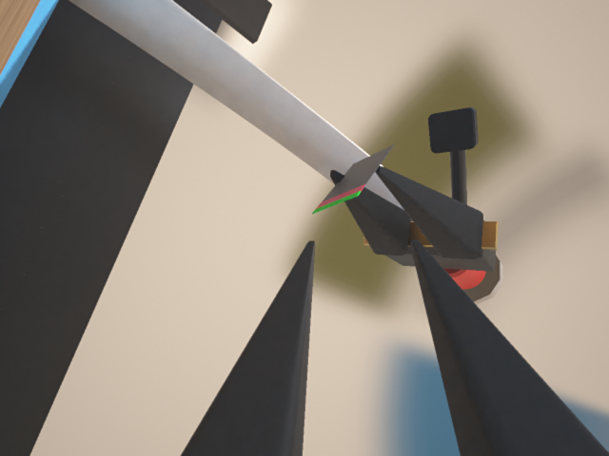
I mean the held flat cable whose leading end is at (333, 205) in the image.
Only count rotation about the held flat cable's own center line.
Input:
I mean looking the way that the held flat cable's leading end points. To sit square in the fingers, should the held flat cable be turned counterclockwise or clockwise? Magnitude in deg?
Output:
18 degrees counterclockwise

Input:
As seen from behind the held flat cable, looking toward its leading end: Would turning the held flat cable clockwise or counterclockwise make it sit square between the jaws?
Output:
counterclockwise

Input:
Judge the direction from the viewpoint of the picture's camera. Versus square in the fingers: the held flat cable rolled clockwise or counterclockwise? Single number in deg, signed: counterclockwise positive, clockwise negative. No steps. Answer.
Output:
18

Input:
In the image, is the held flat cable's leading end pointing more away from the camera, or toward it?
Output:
toward
